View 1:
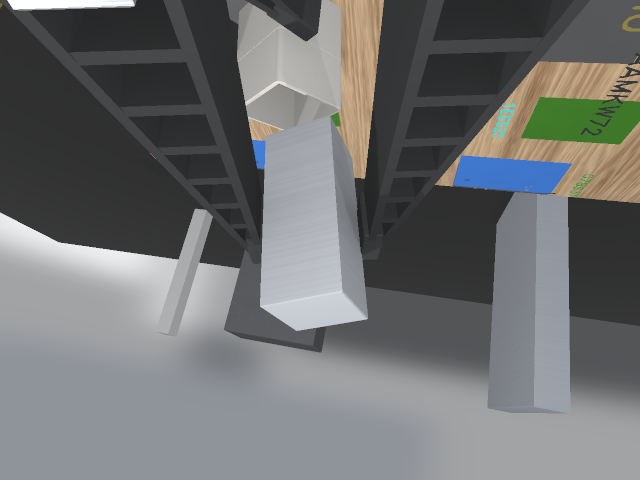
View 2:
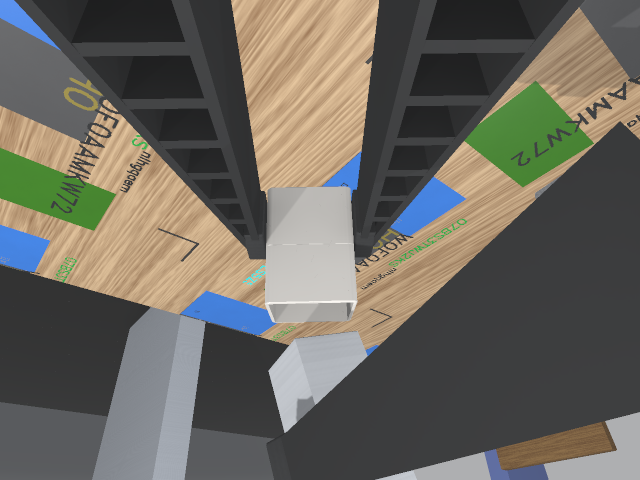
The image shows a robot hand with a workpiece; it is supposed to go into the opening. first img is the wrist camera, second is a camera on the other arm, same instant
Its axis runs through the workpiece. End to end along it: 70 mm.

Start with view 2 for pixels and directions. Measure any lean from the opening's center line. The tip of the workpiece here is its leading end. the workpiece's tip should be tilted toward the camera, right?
yes
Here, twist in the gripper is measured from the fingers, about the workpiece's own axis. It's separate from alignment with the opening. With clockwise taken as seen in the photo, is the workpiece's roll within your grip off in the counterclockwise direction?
Yes
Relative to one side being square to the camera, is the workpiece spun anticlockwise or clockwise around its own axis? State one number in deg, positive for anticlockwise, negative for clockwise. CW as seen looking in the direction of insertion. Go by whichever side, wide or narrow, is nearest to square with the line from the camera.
-31
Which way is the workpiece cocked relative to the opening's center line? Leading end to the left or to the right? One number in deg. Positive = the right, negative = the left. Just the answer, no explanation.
-17
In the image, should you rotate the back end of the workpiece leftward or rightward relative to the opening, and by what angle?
Leftward, 17°
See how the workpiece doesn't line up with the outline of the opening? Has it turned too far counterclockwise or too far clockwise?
clockwise
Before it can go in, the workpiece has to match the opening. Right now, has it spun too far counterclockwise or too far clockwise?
clockwise
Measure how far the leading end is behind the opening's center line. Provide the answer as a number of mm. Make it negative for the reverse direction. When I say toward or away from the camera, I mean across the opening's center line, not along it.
+12.0
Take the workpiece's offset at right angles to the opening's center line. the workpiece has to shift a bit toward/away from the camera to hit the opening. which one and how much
toward, 12.0 mm
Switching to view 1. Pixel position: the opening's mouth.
(287,111)
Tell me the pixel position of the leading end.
(310,147)
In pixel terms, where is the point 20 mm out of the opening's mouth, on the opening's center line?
(285,160)
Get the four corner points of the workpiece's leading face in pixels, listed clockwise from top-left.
(265,135), (330,114), (352,158), (294,174)
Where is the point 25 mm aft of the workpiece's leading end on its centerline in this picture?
(312,198)
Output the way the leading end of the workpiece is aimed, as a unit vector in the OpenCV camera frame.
[-0.04, -0.87, 0.50]
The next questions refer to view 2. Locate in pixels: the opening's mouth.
(311,313)
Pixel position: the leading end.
(312,350)
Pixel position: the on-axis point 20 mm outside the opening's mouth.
(312,371)
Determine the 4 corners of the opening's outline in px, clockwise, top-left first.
(268,304), (353,302), (347,320), (275,322)
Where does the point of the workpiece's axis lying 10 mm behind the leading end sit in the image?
(320,375)
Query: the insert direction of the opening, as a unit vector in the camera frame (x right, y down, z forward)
[-0.03, -0.92, 0.39]
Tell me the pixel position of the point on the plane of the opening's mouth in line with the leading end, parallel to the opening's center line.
(311,320)
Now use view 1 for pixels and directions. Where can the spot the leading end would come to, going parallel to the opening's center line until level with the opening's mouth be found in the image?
(311,120)
